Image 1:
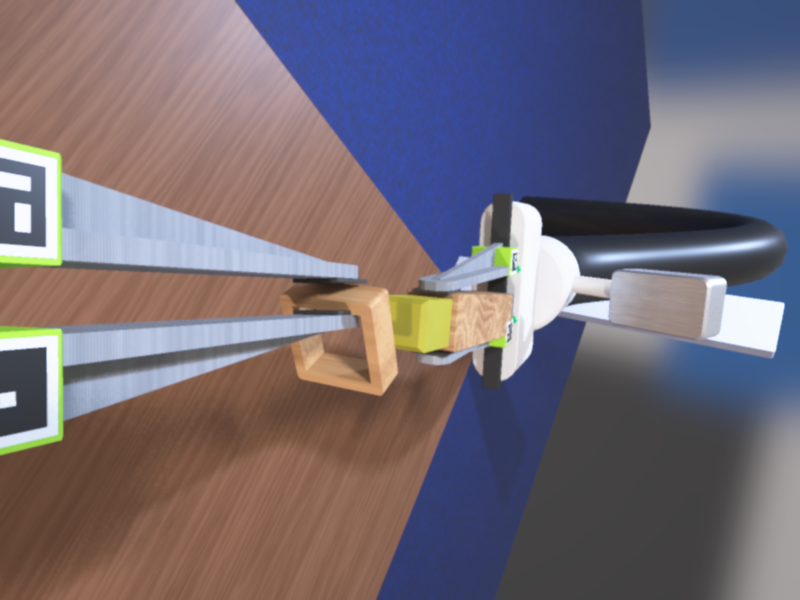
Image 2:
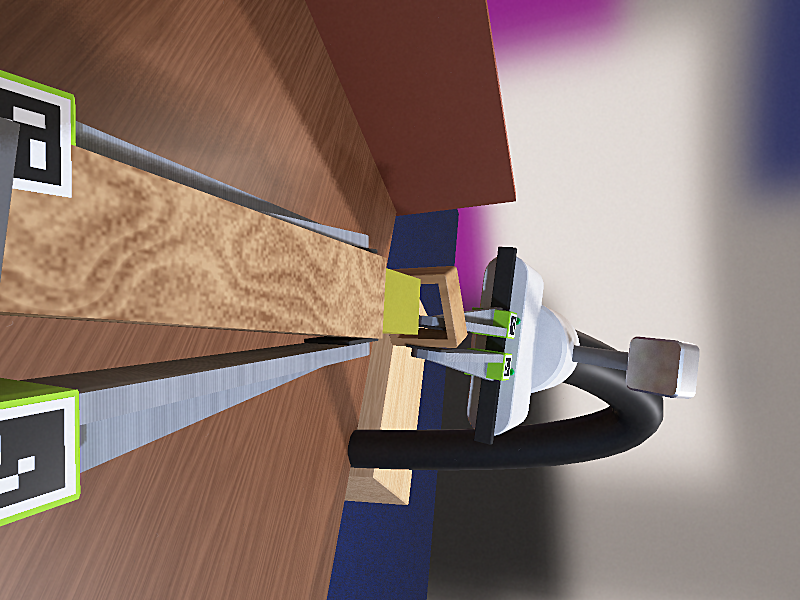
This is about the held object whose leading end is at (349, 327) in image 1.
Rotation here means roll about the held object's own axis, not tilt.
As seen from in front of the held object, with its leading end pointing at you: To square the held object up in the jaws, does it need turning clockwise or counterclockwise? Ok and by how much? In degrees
clockwise, 7°
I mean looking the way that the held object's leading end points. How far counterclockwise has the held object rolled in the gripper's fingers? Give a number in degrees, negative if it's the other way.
-7
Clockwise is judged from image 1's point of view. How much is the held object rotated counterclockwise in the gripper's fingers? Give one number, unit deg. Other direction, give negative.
-7
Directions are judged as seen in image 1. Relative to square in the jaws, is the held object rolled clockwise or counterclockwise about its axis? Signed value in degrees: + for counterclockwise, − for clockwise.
-7
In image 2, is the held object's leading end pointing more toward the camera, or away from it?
toward
